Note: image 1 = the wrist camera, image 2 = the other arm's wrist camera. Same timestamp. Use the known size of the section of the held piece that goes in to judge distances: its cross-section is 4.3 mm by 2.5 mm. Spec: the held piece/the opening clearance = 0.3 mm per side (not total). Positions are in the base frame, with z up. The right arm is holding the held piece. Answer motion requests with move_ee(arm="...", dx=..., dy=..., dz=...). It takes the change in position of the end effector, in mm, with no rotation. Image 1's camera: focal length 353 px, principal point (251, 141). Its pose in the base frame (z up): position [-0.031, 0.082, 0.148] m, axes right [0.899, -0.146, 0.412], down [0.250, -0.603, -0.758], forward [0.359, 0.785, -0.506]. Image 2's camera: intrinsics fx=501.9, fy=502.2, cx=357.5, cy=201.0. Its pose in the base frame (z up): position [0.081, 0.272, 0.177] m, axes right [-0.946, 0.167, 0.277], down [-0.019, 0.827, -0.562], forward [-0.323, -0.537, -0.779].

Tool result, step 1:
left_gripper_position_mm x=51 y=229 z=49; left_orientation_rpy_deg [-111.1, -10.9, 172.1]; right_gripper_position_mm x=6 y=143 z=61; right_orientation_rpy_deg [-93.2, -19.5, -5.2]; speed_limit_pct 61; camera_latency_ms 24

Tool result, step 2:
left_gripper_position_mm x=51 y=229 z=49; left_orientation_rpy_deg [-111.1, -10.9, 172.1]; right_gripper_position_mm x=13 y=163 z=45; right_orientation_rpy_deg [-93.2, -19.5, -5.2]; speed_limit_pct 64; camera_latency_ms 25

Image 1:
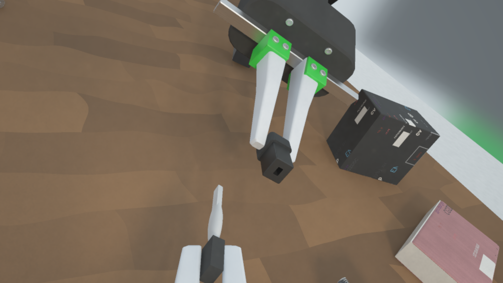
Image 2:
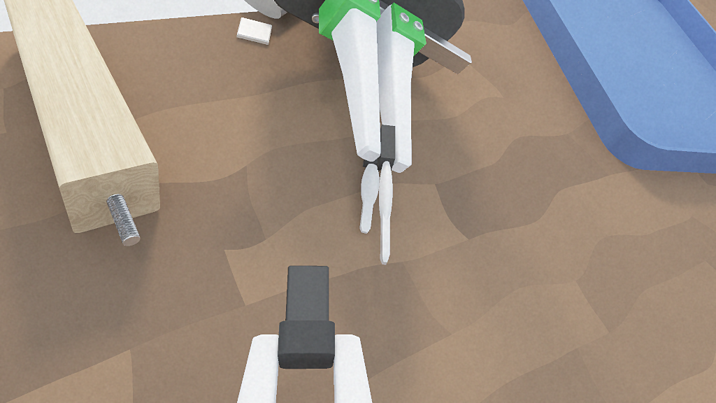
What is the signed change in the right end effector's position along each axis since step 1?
x=7 y=20 z=-16

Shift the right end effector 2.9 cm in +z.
move_ee(arm="right", dx=0, dy=0, dz=29)
